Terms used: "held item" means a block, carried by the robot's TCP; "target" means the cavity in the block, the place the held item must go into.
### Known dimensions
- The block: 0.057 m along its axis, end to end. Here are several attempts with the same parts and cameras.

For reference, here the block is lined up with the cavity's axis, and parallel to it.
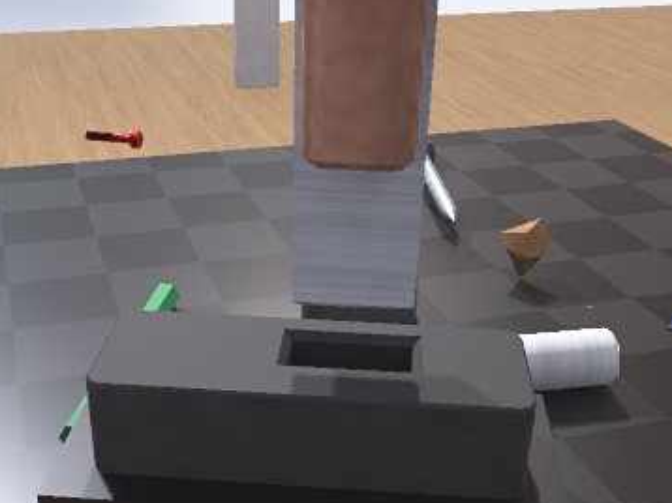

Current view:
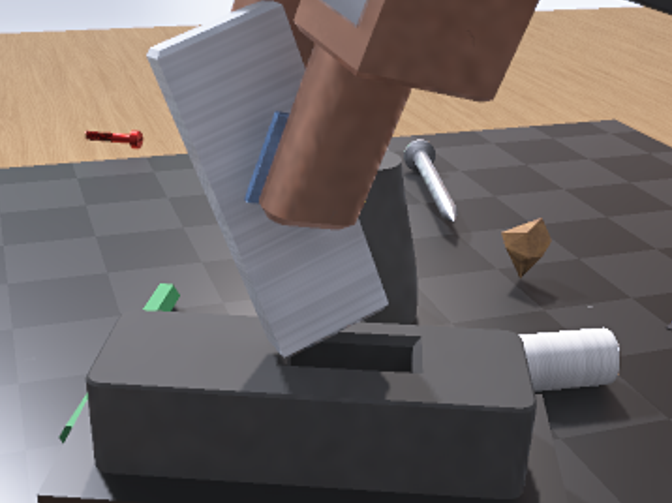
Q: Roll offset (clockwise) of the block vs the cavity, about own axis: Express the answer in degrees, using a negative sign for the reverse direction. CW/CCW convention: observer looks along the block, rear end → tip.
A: -26

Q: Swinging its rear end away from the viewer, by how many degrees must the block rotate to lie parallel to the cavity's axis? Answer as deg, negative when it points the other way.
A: 0

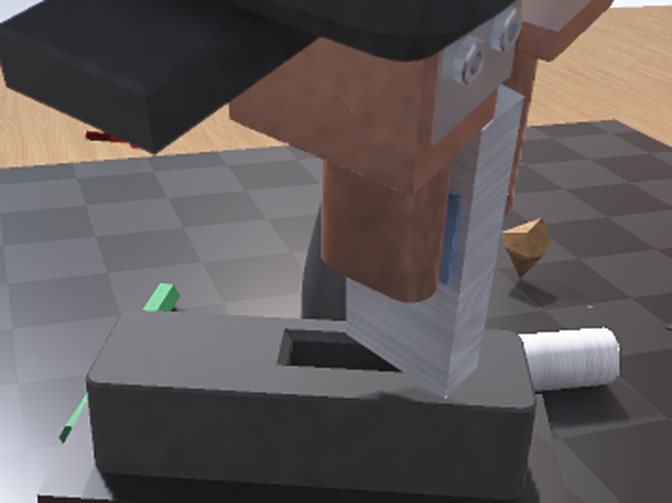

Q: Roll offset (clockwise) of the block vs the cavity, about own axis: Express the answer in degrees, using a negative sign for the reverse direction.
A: 38

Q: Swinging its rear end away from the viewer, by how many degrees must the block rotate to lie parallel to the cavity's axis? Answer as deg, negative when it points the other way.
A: 21

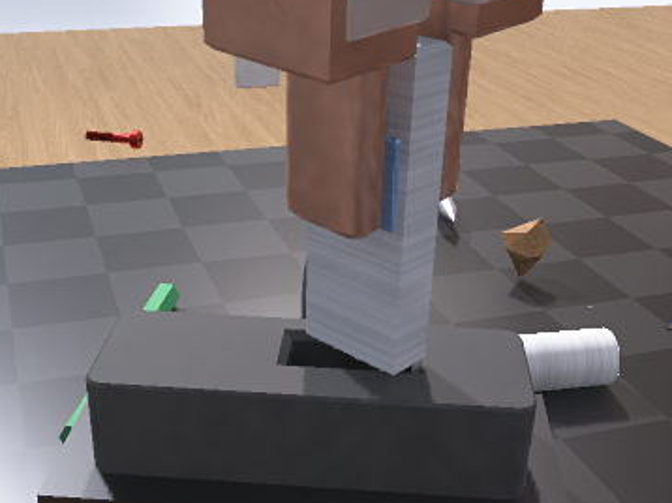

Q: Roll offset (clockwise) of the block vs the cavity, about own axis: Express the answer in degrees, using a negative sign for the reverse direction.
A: 39

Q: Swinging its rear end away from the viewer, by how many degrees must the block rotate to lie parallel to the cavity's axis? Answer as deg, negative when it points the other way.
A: 0
